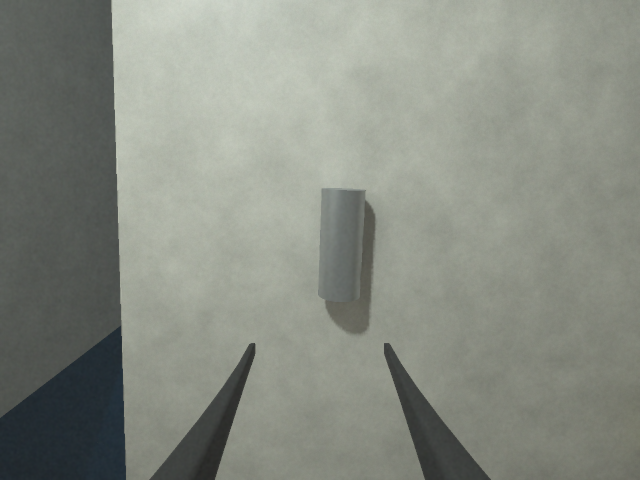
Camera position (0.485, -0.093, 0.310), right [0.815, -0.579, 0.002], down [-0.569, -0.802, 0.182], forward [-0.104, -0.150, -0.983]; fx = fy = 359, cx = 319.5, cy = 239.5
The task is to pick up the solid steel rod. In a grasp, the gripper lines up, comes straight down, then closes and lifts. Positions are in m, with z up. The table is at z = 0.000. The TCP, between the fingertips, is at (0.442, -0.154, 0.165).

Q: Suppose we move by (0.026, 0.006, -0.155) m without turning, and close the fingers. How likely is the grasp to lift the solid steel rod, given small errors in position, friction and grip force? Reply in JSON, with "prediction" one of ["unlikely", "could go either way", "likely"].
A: {"prediction": "likely"}

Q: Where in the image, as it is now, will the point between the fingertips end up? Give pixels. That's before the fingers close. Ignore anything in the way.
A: (340, 239)

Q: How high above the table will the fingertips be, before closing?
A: 0.009 m

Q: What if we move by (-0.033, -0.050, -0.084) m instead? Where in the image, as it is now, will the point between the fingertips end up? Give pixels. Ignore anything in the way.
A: (322, 369)

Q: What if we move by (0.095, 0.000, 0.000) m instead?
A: (510, 222)

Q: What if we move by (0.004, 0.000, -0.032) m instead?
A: (325, 314)
